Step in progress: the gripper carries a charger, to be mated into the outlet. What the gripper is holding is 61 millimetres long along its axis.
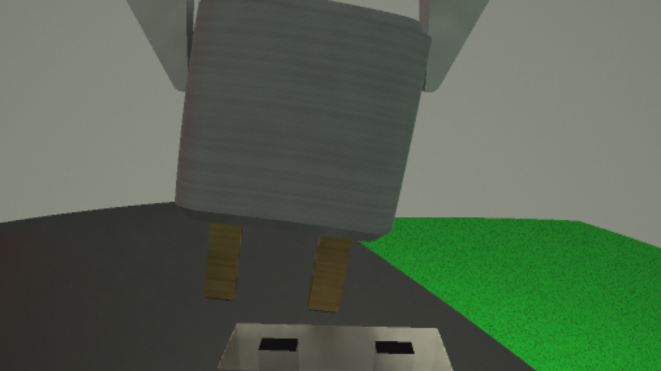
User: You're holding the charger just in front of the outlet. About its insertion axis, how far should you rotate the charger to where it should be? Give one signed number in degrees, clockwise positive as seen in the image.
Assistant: +6°
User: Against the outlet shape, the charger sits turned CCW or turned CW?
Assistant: CCW
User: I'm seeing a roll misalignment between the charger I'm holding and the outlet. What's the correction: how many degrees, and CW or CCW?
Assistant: 6° CW
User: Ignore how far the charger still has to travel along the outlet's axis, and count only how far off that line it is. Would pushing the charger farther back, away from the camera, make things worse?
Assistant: Yes
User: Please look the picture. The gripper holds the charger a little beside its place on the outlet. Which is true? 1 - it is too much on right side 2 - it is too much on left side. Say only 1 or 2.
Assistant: 2
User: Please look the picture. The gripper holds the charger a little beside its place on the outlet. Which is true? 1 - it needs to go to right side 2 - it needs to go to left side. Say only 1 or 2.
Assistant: 1
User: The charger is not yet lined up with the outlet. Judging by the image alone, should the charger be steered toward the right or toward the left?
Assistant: Toward the right
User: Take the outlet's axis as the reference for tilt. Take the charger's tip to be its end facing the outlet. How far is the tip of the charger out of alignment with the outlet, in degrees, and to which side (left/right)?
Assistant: 9 degrees, left
